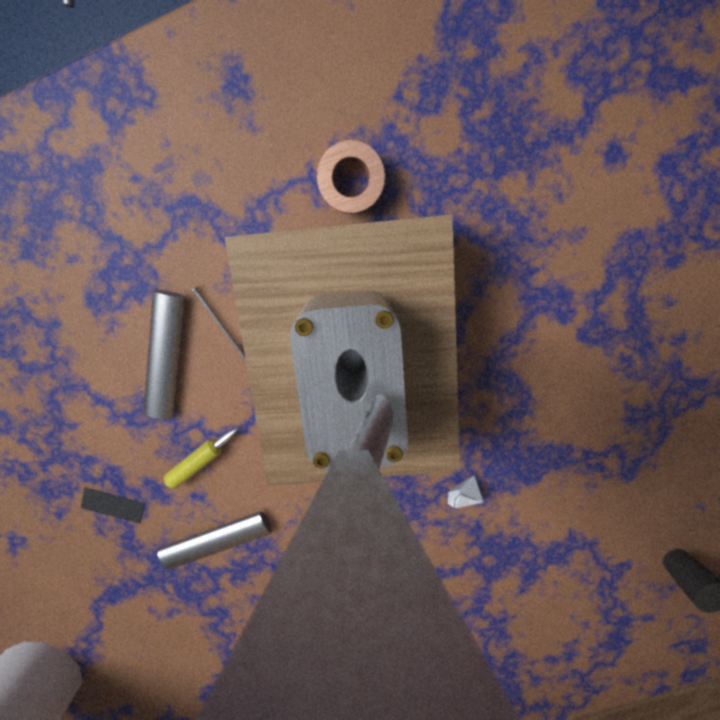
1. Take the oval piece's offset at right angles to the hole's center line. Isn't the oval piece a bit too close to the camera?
No
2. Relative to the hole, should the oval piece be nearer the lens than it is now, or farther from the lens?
Nearer
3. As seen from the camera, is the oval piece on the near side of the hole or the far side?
far
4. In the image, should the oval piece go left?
Yes
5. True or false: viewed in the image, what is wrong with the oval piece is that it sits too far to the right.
True
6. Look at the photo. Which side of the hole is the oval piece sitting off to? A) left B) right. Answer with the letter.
B
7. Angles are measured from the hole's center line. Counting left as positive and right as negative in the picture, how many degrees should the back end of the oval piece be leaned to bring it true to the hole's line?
-12°
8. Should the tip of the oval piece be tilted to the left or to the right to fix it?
The tip should be tilted to the left.
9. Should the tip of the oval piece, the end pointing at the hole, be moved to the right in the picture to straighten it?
No
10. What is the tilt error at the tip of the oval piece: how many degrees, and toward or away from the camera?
2° away from the camera
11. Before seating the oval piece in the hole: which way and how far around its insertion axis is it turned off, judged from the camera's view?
clockwise 5°
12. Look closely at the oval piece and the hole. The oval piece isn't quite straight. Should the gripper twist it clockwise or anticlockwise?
anticlockwise
